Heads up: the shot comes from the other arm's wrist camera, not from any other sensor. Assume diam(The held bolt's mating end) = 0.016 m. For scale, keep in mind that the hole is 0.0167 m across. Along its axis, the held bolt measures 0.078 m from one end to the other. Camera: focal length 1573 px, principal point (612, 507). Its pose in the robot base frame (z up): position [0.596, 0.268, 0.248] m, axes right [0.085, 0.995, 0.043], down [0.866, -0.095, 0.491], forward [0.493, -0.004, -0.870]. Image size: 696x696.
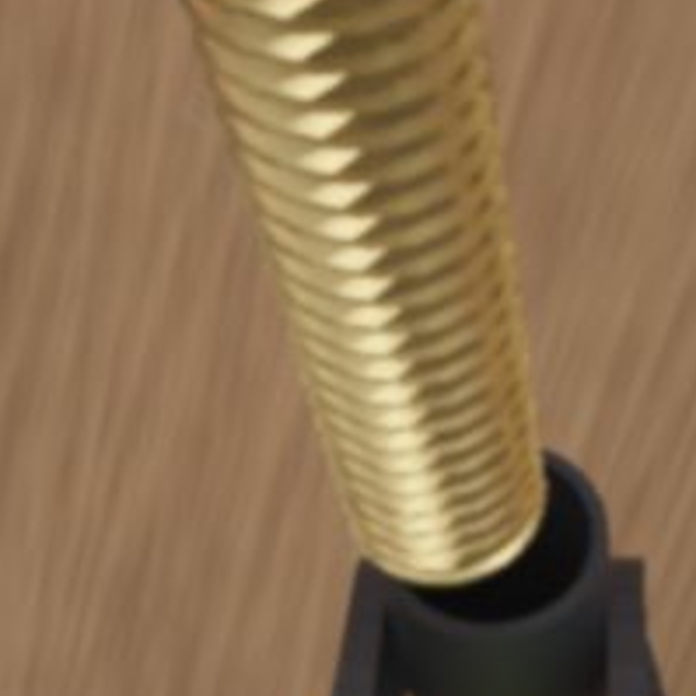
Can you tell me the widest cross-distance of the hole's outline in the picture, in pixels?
202 px

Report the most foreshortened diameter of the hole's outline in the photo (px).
171 px

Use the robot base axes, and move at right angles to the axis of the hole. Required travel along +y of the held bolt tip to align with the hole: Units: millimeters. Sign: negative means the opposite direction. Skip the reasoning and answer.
3.2

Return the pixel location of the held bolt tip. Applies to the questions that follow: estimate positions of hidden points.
(447, 504)

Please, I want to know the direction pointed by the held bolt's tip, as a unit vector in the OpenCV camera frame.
[0.04, 0.56, 0.83]

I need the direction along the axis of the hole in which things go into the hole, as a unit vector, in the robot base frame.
[0.88, -0.05, -0.47]

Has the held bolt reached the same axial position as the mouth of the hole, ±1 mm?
no

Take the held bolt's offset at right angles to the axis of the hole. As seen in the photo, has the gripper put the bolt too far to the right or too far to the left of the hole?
It has put it too far to the left.

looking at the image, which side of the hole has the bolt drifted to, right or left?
left

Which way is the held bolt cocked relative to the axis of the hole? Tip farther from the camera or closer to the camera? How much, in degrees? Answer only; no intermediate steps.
closer, 2°

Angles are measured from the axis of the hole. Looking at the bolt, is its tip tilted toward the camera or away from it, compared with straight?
toward

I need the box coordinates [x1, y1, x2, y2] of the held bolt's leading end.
[356, 431, 537, 581]

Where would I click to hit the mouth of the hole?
(492, 535)

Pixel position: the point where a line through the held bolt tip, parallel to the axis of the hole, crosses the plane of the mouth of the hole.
(453, 540)

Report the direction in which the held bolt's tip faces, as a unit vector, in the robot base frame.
[0.90, -0.02, -0.44]

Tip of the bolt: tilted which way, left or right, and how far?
2° to the right

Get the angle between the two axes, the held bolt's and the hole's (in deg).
3°
